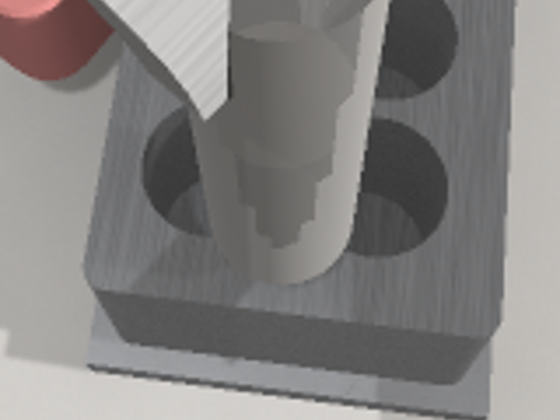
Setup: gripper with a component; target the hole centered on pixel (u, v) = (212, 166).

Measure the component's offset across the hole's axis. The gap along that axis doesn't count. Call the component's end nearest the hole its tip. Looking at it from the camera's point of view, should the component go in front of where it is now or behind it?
behind

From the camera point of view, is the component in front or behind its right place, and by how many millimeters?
In front, 10.6 mm

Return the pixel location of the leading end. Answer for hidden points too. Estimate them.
(281, 214)

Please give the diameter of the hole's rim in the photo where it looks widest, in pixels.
143 px

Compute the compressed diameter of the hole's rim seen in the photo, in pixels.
136 px

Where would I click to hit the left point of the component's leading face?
(217, 220)

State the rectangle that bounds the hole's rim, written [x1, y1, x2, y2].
[141, 99, 284, 237]

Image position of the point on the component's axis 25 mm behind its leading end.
(280, 164)

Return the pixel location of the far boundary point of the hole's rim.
(206, 100)

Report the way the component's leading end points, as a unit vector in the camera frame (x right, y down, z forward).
[0.05, 0.44, 0.90]

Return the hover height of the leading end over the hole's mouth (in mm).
5.8 mm

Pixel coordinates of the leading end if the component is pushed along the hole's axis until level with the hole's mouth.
(281, 225)

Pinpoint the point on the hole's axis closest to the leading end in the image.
(210, 155)

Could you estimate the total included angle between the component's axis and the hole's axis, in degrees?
0 deg
